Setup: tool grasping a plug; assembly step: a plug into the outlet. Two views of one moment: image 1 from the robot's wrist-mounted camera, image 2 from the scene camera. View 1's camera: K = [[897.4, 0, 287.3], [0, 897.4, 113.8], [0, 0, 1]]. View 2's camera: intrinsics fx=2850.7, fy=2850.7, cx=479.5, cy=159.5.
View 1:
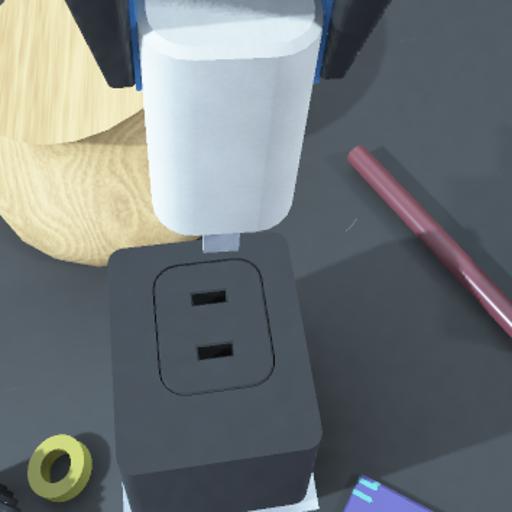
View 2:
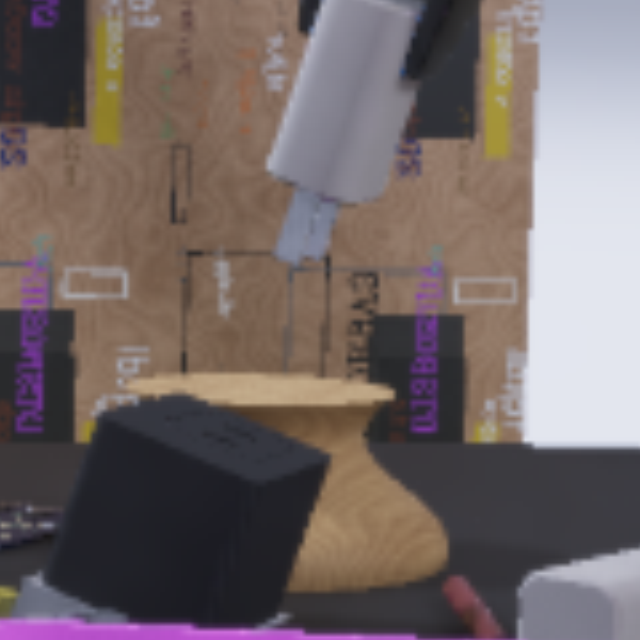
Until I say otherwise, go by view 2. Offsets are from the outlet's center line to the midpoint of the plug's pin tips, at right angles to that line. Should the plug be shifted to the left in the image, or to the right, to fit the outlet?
It should be shifted to the left.
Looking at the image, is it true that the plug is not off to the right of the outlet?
No
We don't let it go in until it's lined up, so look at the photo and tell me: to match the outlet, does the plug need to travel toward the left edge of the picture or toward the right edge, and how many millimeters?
Toward the left edge, 1 mm
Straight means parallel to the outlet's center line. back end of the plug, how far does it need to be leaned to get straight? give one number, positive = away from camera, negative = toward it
+3°
